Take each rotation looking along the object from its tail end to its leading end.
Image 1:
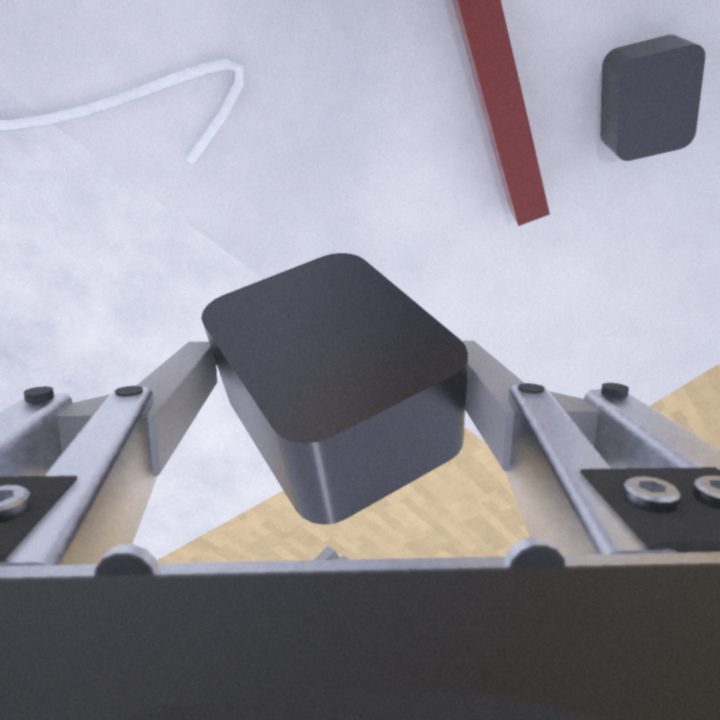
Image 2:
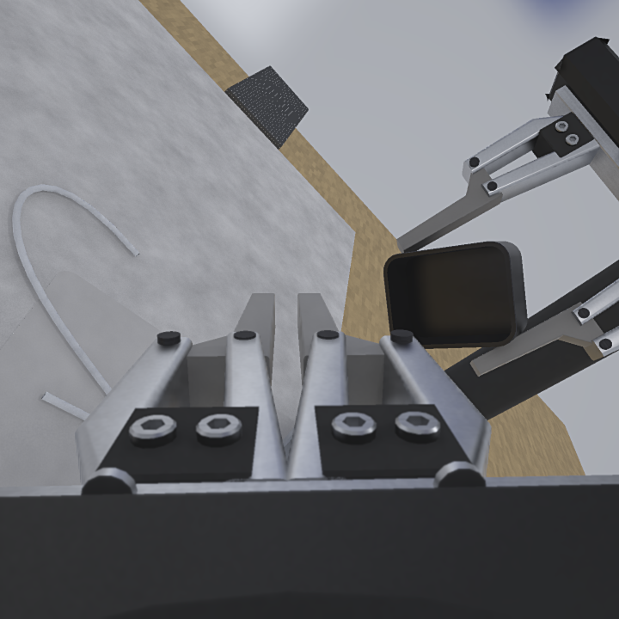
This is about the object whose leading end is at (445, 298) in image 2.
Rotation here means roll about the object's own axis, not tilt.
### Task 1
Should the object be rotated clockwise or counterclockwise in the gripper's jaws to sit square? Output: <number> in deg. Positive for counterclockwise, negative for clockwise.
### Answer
-29

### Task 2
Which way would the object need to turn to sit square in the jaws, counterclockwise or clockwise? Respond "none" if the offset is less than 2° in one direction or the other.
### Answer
Clockwise
